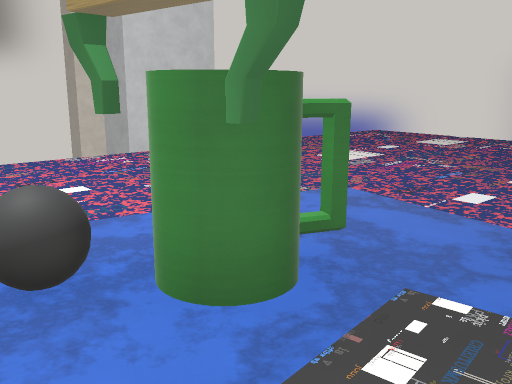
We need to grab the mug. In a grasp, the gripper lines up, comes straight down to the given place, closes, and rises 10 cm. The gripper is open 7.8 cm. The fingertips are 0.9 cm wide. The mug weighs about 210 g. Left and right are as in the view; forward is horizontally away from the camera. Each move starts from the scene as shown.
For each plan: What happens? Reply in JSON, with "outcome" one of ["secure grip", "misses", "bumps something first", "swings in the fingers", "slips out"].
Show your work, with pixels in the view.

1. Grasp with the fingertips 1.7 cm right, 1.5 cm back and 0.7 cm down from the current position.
Open fingertips: (143, 133) and (285, 148)
Their height above the table: 7.2 cm
Way in: a finger hits the mug at (147, 73).
Answer: {"outcome": "bumps something first"}

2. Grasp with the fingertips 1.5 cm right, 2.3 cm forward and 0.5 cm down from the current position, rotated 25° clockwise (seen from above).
Open fingertips: (184, 119) and (239, 132)
Their height above the table: 7.4 cm
Way in: clear.
The fingers overlap it by 2.4 cm from their tips.
Width at the pads: 6.8 cm
Once gripped, the pads press on it about 10° from head-on.
Weight: about 210 g
Center of mass: (239, 189), 1.6 cm horizontally from the middle of where it's gripped
The pads can hold that.
Answer: {"outcome": "secure grip"}

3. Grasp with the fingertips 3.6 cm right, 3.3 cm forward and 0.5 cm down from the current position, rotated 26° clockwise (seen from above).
Open fingertips: (227, 118) and (291, 130)
Their height above the table: 7.4 cm
Way in: clear.
The fingers overlap it by 2.4 cm from their tips.
Width at the pads: 6.6 cm
Once gripped, the pads press on it about 20° from head-on.
Weight: about 210 g
Center of mass: (239, 189), 0.8 cm horizontally from the middle of where it's gripped
The pads can hold that.
Answer: {"outcome": "secure grip"}
